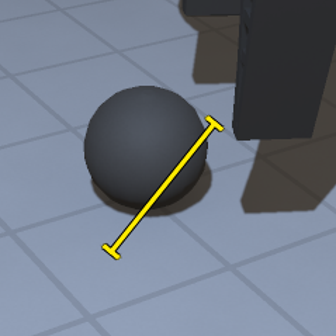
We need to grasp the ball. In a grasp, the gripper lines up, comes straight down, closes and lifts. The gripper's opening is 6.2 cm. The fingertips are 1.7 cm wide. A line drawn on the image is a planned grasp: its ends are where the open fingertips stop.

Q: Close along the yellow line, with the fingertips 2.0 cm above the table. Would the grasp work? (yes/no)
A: no
